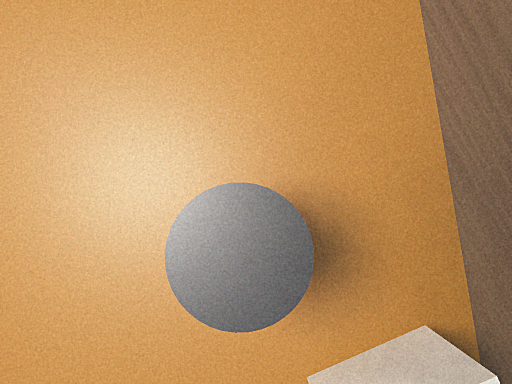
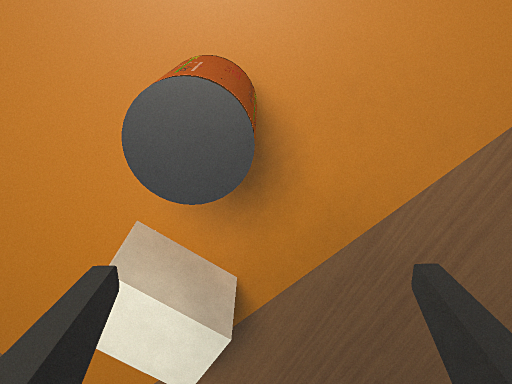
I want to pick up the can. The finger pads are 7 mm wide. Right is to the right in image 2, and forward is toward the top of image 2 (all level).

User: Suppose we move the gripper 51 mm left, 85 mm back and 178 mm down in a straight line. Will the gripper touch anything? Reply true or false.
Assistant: false
